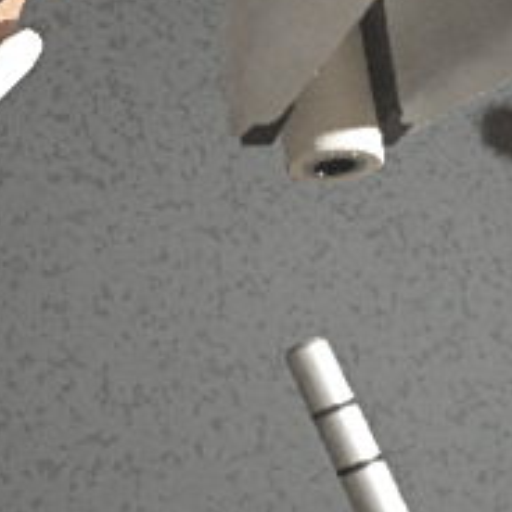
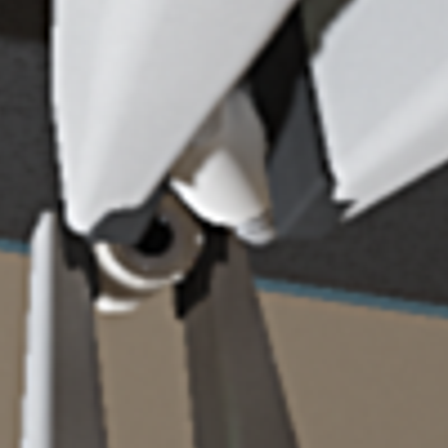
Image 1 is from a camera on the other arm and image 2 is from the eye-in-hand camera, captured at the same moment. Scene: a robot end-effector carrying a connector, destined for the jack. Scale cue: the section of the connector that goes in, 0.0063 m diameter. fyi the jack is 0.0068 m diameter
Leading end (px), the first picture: (302, 343)
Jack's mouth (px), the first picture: (334, 166)
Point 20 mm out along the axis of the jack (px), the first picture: (354, 293)
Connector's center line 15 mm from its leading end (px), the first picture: (352, 450)
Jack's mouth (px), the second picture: (151, 235)
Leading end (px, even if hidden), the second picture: (259, 219)
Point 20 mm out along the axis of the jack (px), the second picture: (176, 213)
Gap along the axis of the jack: 28 mm
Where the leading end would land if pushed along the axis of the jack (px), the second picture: (214, 250)
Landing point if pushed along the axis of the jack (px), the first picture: (279, 160)
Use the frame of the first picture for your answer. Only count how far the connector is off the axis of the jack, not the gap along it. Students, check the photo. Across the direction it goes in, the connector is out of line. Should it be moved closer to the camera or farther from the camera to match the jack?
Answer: Farther
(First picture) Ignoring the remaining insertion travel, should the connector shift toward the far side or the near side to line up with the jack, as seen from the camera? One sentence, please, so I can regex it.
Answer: It should shift toward the far side.
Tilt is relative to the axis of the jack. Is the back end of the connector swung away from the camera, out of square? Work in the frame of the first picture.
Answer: Yes
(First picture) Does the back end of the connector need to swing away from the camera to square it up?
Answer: No
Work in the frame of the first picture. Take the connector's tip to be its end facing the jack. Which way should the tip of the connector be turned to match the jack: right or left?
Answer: Right
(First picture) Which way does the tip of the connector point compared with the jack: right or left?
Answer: Left
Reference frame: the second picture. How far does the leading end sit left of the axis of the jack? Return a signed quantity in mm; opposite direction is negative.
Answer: -9
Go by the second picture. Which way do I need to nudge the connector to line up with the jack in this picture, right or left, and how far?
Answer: Left, 9 mm
